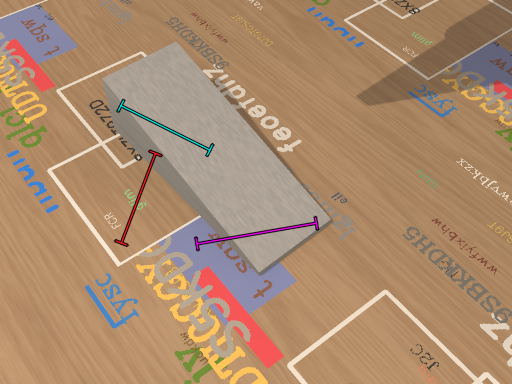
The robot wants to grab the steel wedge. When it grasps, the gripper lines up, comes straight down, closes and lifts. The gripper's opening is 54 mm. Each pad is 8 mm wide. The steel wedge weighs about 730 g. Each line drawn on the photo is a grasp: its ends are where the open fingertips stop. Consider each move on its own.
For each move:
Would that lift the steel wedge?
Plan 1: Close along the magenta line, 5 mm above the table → No
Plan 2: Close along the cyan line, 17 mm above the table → No
